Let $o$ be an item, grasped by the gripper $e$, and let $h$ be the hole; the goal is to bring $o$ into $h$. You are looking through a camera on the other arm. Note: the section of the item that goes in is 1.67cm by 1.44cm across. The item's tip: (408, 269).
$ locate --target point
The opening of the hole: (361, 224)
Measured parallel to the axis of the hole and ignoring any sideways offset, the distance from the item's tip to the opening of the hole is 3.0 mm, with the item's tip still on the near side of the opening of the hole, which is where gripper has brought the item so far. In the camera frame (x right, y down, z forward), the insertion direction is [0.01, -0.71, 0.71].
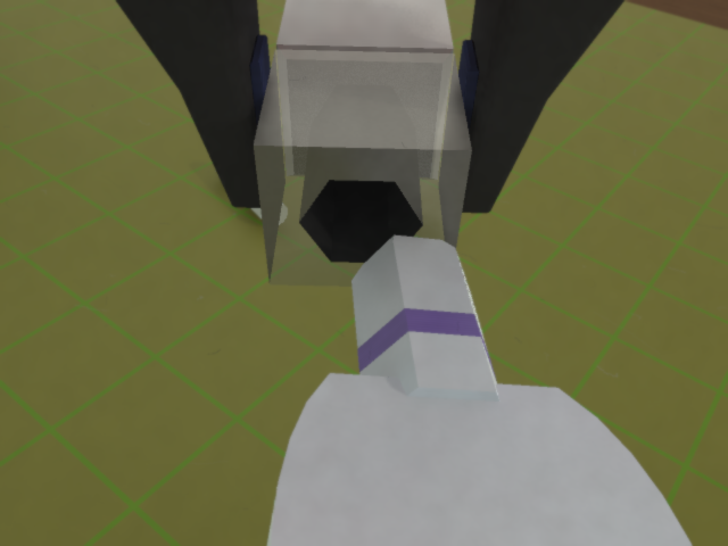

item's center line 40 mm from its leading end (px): (461, 542)
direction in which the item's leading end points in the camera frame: [-0.07, -0.65, 0.76]
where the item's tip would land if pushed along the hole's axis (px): (407, 255)
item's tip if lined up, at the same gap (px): (360, 238)
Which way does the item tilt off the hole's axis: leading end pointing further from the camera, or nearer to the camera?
further
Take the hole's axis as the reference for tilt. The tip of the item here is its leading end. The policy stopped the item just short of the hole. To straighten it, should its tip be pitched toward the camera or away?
Its tip should be pitched toward the camera.
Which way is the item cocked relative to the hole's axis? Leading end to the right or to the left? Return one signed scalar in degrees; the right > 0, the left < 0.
-5
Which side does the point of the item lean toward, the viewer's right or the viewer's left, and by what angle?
The viewer's left, 5°
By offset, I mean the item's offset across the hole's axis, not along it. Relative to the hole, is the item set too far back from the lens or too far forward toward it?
Too far back from the lens, 6 mm.
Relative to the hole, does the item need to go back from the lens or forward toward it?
Forward toward the lens, 6 mm.
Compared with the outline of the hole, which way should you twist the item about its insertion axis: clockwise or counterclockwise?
Twist it counterclockwise.
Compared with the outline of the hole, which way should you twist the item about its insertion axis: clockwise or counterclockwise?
Twist it counterclockwise.
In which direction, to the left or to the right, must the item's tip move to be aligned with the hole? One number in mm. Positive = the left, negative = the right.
6
